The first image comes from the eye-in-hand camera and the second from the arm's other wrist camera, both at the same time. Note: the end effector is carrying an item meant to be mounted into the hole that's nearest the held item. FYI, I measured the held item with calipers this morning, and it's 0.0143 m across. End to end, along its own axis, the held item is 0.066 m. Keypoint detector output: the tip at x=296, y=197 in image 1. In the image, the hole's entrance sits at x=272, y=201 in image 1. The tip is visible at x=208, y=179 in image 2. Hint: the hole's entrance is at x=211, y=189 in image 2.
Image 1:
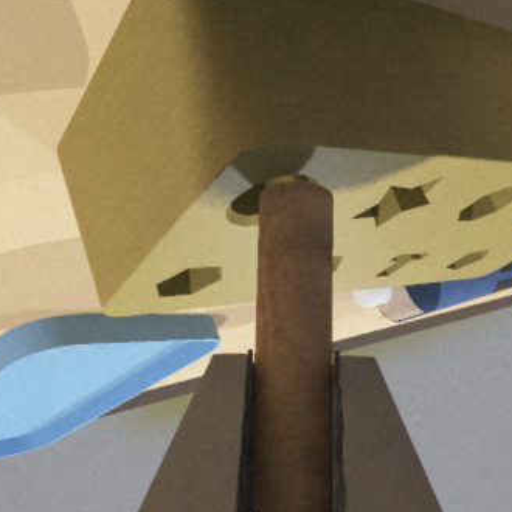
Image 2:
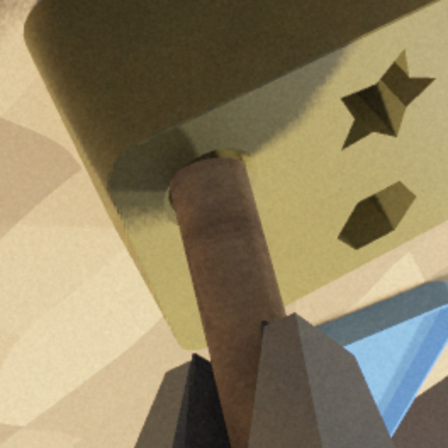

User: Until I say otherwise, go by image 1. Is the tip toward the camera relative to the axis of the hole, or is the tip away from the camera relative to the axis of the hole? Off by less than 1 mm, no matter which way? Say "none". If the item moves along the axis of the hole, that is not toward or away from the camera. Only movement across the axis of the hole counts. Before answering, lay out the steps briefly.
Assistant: Image 1: tip at x=296, y=197, hole at x=272, y=201
Image 2: tip at x=208, y=179, hole at x=211, y=189
Let g be the gap along the axis, d the offset away from image 1's camera, and s the offset to the right in image 1
s ≈ 4.7 mm
In image 1 it looks 0.8 mm out along the axis: 0.91 g + 0.4 d - 0.01 s = 0.8
In image 2 it looks 0.5 mm across the axis (right is positive): 0.53 d + 0.85 s = 0.5
Solving: g = 3.8 mm, d = -6.6 mm
So: Toward
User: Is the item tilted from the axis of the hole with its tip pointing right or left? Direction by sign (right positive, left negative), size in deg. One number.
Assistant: 20
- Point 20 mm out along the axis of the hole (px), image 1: x=305, y=290
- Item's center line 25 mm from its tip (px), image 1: x=294, y=324
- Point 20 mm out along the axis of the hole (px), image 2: x=261, y=264
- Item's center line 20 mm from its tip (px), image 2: x=234, y=280
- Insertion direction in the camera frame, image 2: [-0.47, -0.75, 0.47]
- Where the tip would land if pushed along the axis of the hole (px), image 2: x=199, y=165
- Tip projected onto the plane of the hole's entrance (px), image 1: x=289, y=180
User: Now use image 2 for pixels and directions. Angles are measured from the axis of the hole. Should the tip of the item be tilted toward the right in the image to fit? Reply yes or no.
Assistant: no
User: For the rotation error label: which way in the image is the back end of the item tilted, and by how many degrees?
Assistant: Left, 17°
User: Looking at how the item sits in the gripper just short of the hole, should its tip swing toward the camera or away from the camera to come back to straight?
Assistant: Its tip should swing 10° away from the camera.
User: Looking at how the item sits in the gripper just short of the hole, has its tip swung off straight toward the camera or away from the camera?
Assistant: Its tip has swung 10° toward the camera.
